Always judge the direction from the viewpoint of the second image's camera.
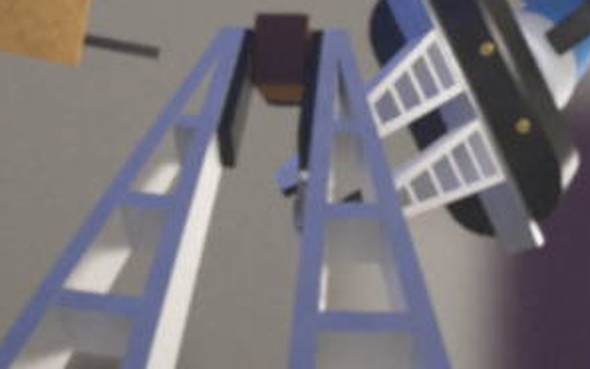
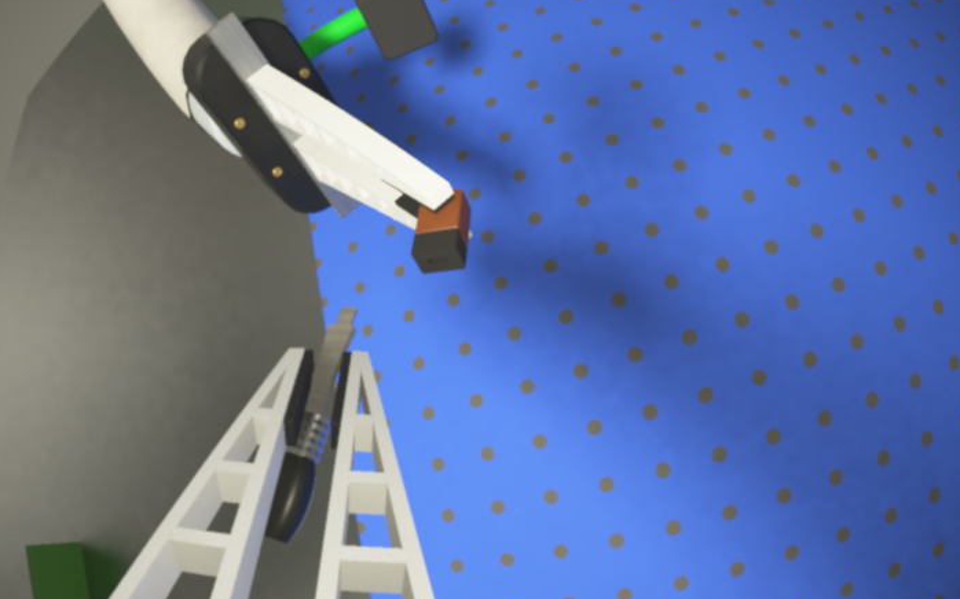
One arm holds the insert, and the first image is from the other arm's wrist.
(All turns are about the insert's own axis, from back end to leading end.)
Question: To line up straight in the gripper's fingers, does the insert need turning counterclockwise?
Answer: No
